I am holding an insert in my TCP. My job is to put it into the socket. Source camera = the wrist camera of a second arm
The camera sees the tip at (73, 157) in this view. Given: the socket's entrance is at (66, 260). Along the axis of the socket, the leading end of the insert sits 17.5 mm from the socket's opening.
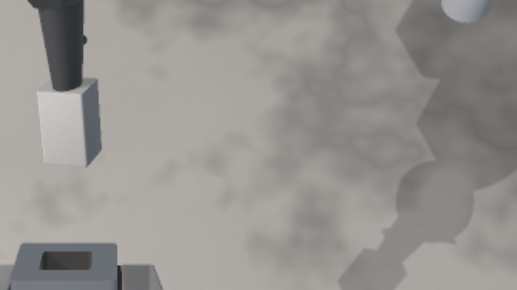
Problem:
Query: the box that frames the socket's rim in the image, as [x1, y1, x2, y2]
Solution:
[38, 251, 92, 270]

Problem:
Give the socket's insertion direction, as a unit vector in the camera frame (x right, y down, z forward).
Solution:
[0.00, 0.93, 0.37]

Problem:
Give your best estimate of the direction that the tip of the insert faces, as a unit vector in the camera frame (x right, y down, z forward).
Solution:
[0.05, 0.85, 0.52]

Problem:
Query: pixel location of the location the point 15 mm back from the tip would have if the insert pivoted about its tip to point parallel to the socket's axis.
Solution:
(71, 67)

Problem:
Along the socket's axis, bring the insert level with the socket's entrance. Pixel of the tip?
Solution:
(75, 252)

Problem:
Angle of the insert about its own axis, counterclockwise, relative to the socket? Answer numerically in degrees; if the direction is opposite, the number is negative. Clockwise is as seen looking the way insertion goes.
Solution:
-18

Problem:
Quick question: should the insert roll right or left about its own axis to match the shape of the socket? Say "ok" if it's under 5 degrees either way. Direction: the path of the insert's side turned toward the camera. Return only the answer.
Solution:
right

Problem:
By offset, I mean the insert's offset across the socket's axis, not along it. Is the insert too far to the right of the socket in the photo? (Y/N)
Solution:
Y

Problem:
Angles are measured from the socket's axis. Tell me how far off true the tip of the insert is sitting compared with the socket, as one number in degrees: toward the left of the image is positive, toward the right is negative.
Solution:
-3°

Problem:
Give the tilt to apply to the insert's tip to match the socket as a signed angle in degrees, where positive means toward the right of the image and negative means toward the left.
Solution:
-3°

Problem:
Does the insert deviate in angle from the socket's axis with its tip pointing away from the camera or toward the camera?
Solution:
away

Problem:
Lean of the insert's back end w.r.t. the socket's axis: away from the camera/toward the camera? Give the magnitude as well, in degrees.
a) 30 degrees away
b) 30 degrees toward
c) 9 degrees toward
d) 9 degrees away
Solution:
c

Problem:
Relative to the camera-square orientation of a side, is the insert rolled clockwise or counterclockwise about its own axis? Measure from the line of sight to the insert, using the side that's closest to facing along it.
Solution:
clockwise

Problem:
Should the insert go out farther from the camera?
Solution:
No

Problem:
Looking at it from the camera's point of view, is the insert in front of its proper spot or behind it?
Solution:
behind

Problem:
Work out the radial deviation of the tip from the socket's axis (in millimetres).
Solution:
4
